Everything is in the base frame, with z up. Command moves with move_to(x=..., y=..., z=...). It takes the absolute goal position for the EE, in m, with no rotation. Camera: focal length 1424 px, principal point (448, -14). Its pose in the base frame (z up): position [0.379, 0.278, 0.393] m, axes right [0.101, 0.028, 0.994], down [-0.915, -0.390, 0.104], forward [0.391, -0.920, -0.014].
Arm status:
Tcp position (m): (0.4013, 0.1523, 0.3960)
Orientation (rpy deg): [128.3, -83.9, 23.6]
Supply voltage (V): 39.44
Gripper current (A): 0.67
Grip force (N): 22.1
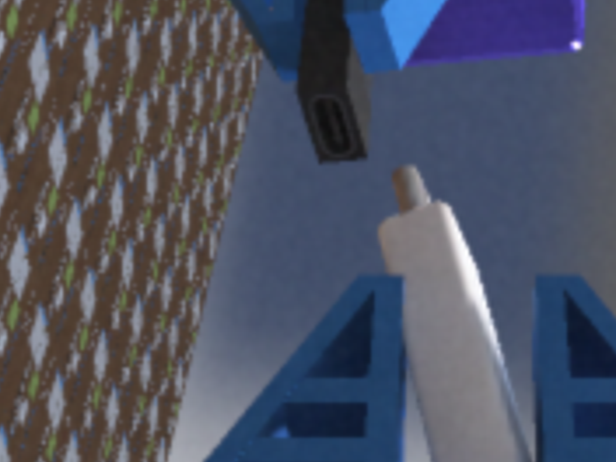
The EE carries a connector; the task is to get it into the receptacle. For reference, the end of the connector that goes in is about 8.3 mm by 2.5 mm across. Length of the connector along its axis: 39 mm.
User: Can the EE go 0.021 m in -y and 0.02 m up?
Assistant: move_to(x=0.4013, y=0.1313, z=0.4160)
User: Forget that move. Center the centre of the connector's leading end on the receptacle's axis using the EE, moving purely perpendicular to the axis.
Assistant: move_to(x=0.3998, y=0.1507, z=0.3877)
